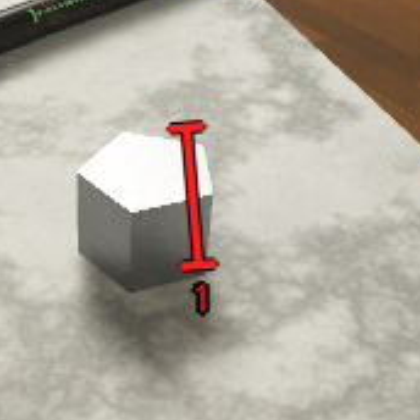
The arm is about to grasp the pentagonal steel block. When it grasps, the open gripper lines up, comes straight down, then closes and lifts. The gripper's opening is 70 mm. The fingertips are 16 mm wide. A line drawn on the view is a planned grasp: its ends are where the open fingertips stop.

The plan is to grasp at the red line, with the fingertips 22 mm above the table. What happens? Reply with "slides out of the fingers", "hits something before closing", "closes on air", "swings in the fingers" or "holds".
holds
